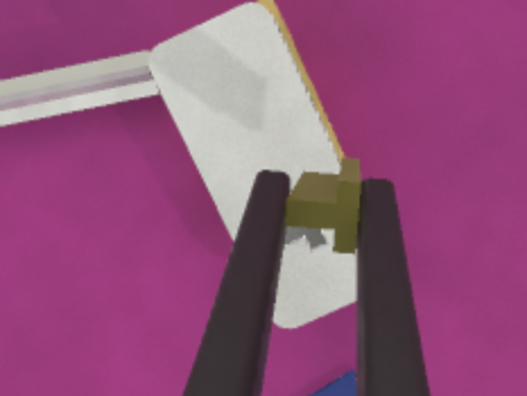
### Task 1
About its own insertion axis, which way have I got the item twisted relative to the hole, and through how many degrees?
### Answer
Clockwise, through 29 degrees.
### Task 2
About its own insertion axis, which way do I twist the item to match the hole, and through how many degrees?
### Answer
Counterclockwise, through 29 degrees.
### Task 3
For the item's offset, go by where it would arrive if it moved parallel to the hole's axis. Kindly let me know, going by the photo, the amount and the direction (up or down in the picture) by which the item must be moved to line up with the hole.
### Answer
Down, 15.5 mm
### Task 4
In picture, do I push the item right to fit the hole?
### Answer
No
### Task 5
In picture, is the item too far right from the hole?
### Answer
Yes
